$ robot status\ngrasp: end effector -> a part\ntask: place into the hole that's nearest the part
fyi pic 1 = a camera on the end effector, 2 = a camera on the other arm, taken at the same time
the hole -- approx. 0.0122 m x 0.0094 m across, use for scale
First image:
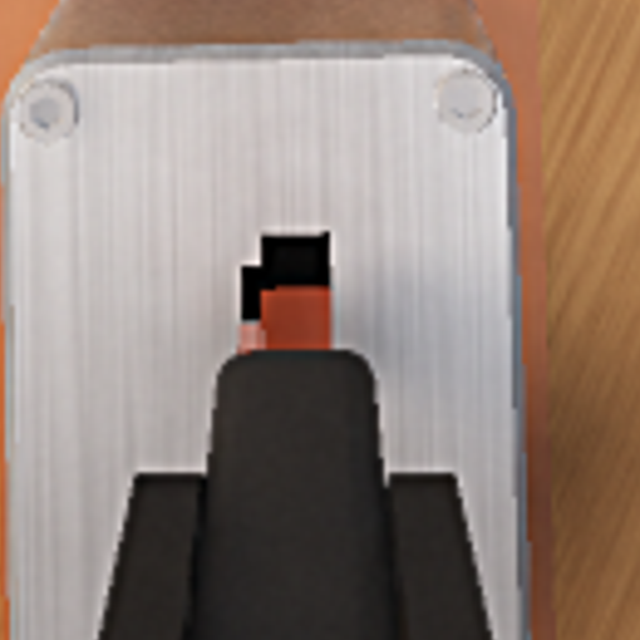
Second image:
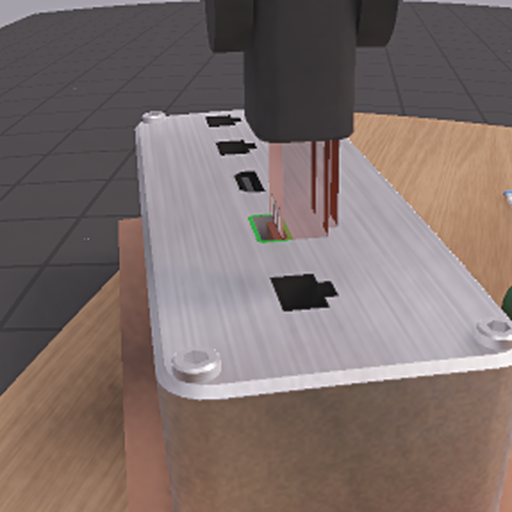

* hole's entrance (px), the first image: x=296, y=293
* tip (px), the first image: x=297, y=349
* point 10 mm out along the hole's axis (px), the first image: x=296, y=342
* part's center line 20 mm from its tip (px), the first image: x=296, y=475
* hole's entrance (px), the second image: x=298, y=291
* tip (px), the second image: x=297, y=224
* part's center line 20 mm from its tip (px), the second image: x=297, y=94
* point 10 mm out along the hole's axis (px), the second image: x=298, y=232
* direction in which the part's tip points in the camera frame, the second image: [0.01, 0.79, 0.61]
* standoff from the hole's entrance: 11.3 mm
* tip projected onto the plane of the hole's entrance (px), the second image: x=298, y=291
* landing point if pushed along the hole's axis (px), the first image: x=297, y=292
